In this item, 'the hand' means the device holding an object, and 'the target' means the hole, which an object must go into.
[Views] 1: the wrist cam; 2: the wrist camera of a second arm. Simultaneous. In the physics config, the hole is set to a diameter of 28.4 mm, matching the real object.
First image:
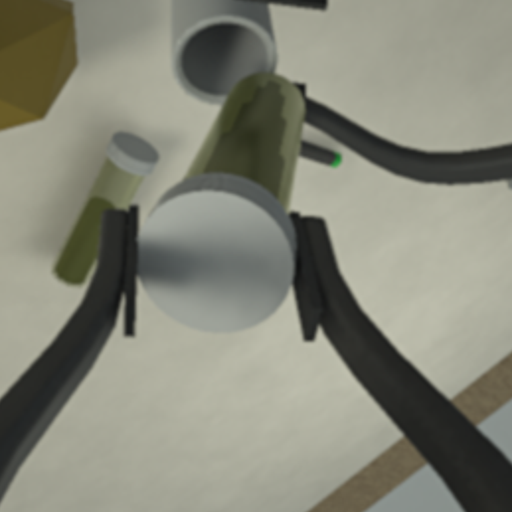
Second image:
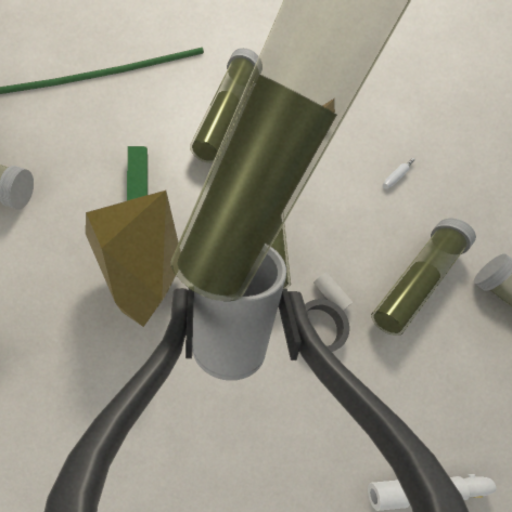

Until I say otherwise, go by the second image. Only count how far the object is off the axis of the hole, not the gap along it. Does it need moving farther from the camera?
Yes.

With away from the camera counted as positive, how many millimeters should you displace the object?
15 mm

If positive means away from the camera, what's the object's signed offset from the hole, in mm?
-15 mm

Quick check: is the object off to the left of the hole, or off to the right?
It's off to the left.

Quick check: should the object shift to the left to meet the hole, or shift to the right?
It should shift to the right.

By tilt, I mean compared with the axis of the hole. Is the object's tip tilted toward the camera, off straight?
Yes.

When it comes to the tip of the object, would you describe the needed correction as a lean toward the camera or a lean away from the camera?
Away

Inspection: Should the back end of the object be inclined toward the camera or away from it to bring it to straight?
The back end should be inclined 16.4° toward the camera.

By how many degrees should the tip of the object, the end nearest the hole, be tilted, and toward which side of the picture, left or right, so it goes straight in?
19.5° to the right

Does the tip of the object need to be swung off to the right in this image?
Yes.

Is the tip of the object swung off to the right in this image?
No.
